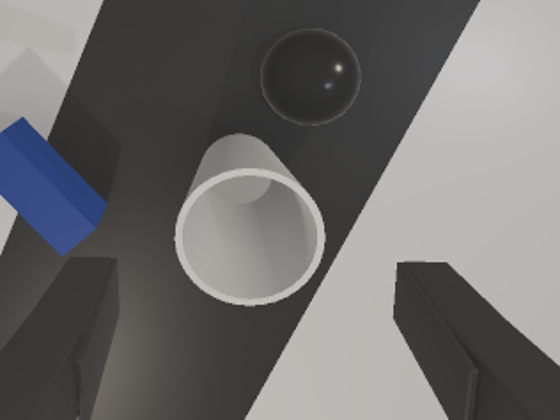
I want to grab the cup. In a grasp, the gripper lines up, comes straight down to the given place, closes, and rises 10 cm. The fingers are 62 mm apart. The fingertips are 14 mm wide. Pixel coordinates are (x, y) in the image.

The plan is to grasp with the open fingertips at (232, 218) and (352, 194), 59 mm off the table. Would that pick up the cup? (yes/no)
yes
